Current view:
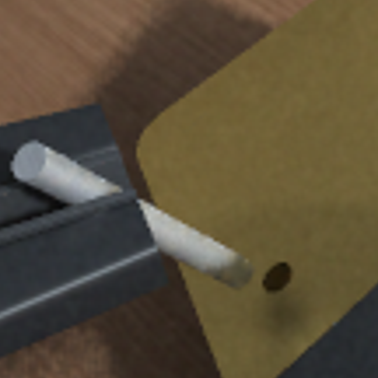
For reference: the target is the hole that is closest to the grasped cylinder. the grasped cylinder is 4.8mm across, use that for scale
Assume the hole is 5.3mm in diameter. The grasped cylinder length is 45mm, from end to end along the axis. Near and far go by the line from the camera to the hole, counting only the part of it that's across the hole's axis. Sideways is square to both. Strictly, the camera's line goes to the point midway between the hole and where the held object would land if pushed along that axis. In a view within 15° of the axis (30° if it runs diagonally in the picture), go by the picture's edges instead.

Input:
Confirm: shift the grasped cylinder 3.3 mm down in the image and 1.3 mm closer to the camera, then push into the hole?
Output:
No. That move goes the wrong way. Tilt the grasped cylinder's tail end 7° up in the image and 13° farther from the camera, pivoting on its leading end. Move the grasped cylinder 3.3 mm up in the image and 1.3 mm closer to the camera. Then guide it straight in.
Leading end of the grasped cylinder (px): (239,273)
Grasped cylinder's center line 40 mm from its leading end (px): (60,177)
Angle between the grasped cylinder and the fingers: 63°
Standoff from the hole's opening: 5.1 mm
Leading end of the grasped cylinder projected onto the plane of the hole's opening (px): (258,289)
